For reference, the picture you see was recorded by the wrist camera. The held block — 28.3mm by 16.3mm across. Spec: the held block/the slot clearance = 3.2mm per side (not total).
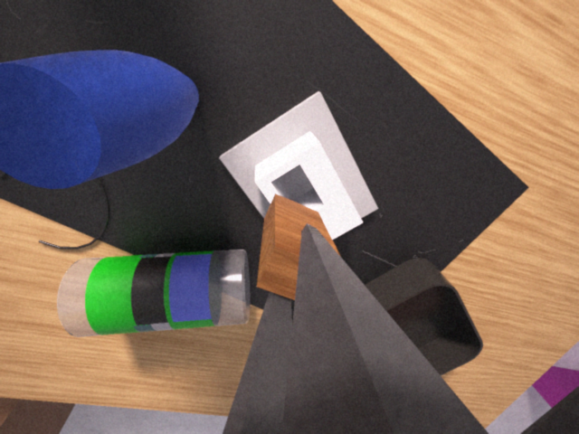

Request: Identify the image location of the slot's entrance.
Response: x=298, y=193
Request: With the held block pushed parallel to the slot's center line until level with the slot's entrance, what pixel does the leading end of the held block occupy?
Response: x=287, y=196
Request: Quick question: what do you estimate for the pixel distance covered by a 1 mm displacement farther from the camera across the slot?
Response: 1.3
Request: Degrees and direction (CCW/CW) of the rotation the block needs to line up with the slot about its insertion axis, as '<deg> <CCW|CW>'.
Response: 34 CW
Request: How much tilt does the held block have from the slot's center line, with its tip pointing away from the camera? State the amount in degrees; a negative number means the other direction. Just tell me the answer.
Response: 9
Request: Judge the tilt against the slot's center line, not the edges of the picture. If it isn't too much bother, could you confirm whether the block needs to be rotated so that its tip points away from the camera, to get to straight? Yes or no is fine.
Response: No
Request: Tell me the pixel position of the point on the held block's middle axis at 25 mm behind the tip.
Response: x=294, y=229
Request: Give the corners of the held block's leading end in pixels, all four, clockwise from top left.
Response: x=275, y=193, x=318, y=211, x=307, y=235, x=264, y=217
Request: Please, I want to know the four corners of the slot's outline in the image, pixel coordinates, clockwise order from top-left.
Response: x=270, y=182, x=299, y=164, x=324, y=204, x=296, y=220
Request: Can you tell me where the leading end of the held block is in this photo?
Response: x=291, y=214
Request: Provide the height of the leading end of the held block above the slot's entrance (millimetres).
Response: 29.5
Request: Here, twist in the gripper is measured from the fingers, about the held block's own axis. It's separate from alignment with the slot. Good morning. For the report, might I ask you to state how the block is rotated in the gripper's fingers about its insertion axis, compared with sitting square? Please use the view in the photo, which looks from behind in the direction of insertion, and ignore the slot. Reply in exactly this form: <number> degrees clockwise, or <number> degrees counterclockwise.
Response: 5 degrees counterclockwise
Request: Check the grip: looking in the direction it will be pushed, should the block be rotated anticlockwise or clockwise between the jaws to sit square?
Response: It should be rotated clockwise between the jaws.
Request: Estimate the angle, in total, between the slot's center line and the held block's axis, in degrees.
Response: 9
